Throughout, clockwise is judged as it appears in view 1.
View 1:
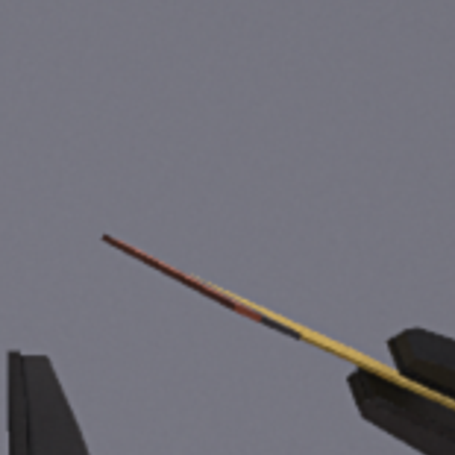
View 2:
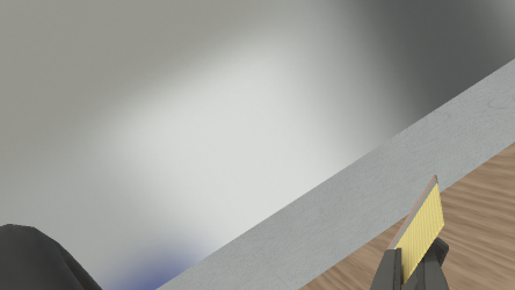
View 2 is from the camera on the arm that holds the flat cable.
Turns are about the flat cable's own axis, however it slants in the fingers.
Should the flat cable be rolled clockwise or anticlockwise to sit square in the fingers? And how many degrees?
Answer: clockwise, 32°
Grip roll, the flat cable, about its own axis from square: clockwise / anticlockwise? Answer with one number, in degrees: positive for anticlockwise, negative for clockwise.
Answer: 32
